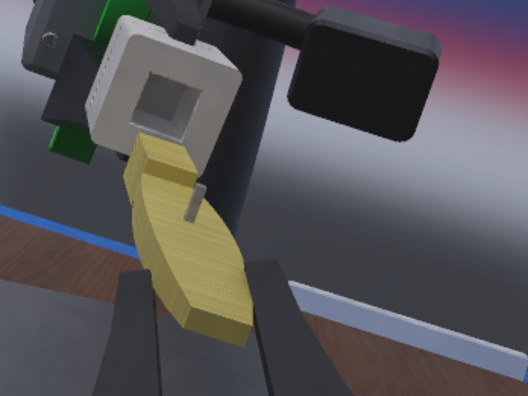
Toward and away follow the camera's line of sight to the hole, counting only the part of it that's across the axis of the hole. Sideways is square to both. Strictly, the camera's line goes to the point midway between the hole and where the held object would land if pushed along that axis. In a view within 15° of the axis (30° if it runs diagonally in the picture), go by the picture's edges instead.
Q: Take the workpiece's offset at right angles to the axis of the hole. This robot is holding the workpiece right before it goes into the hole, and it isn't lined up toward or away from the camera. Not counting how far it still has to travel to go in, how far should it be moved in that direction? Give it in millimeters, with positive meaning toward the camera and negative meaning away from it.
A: +8.0 mm
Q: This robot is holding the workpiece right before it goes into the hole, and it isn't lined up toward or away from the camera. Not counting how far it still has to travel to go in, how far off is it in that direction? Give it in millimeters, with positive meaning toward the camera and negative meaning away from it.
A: -8.0 mm
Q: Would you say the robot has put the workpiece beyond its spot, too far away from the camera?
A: Yes
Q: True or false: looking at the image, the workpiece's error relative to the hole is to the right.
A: False
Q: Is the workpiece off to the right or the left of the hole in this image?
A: The left
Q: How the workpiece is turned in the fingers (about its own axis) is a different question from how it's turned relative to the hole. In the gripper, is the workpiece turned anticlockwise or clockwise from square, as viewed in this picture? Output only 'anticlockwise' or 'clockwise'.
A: clockwise
